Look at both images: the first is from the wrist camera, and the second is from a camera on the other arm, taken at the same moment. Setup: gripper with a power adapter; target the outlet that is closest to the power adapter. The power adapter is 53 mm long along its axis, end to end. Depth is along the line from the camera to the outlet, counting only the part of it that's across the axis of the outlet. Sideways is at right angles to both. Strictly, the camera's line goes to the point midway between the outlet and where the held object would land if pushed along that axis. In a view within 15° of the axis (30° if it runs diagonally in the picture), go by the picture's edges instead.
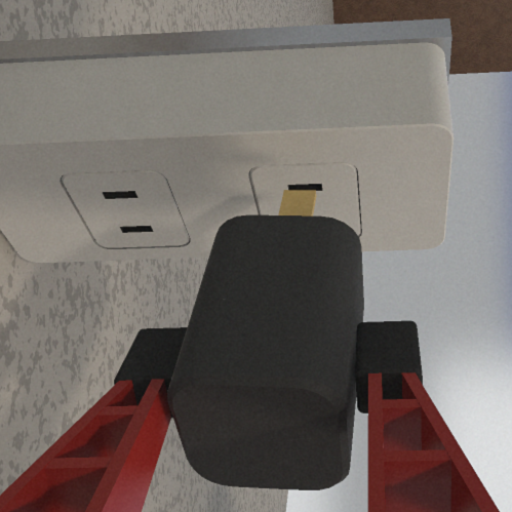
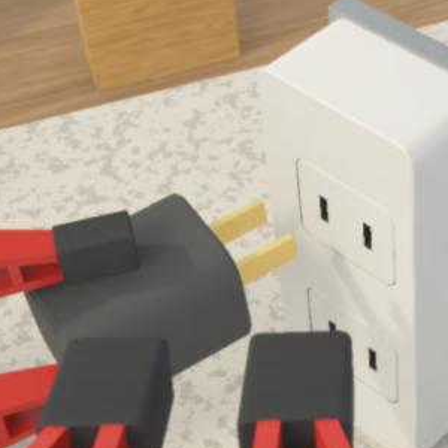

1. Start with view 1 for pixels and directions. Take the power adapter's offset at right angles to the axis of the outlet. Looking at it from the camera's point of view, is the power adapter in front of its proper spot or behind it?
front

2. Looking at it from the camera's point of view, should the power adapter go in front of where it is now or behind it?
behind

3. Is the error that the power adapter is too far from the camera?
No

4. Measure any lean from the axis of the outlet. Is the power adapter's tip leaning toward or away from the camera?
It's leaning away from the camera.

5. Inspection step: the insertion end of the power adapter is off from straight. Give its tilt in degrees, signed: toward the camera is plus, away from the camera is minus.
-13°

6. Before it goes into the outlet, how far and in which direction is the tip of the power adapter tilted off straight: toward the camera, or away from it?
13° away from the camera

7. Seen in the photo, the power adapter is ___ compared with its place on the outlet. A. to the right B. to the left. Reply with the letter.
B

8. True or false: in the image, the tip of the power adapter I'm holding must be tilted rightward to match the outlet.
False

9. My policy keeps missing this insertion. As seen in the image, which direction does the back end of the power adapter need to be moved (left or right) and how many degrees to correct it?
Right, 6 degrees
